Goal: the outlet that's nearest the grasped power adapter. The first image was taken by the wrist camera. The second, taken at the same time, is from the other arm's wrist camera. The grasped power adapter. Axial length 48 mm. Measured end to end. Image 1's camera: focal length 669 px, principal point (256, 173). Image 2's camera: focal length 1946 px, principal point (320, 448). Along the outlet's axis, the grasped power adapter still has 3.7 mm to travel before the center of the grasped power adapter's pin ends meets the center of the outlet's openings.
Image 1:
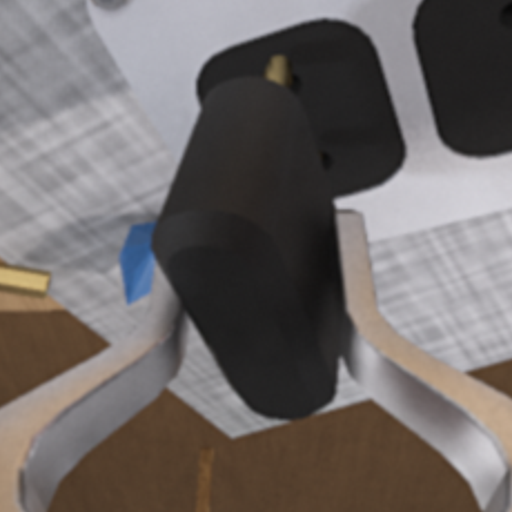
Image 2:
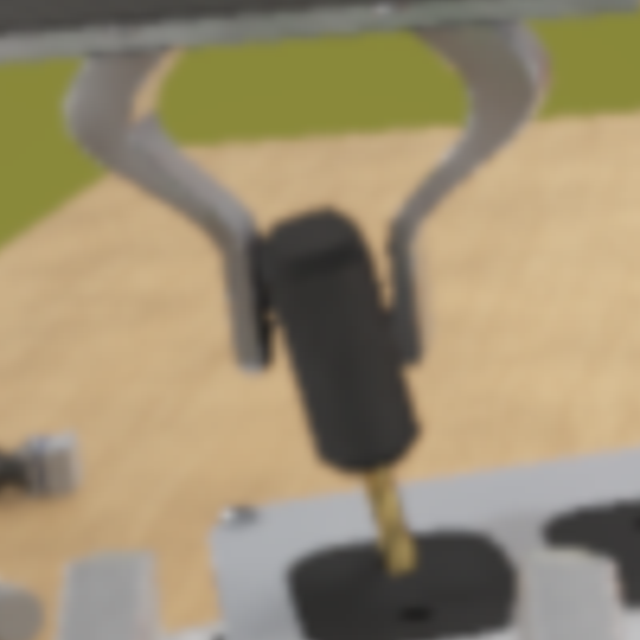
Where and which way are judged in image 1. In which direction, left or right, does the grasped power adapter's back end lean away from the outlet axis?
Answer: left
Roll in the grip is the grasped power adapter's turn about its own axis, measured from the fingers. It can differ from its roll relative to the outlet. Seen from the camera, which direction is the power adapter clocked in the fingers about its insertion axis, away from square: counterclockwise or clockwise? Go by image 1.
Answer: counterclockwise
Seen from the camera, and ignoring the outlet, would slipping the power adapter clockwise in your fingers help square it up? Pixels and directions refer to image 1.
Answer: Yes
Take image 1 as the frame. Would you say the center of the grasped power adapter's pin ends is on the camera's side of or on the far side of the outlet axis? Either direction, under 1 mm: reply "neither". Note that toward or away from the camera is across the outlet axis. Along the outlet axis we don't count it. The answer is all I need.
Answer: camera's side
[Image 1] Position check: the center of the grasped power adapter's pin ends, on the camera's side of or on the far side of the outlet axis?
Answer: camera's side
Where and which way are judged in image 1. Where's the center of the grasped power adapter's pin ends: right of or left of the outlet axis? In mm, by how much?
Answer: left, 1.4 mm
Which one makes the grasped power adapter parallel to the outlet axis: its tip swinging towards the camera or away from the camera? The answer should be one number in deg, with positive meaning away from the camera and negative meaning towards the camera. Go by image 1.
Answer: -1.3
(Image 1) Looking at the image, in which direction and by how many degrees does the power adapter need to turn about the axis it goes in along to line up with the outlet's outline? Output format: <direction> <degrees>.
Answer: counterclockwise 2.9
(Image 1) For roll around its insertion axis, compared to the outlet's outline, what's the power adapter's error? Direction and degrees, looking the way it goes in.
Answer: Clockwise 2.9°
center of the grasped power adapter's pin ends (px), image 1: (296, 111)
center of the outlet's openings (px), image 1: (305, 125)
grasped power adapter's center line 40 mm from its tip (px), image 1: (258, 292)
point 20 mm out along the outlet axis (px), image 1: (311, 201)
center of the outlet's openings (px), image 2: (405, 587)
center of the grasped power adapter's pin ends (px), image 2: (396, 547)
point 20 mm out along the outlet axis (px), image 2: (390, 455)
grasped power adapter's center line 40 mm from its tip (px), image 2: (322, 285)
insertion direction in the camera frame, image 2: [0.12, 0.94, 0.33]
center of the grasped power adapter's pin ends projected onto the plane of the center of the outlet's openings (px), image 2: (399, 571)
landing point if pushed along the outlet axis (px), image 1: (295, 99)
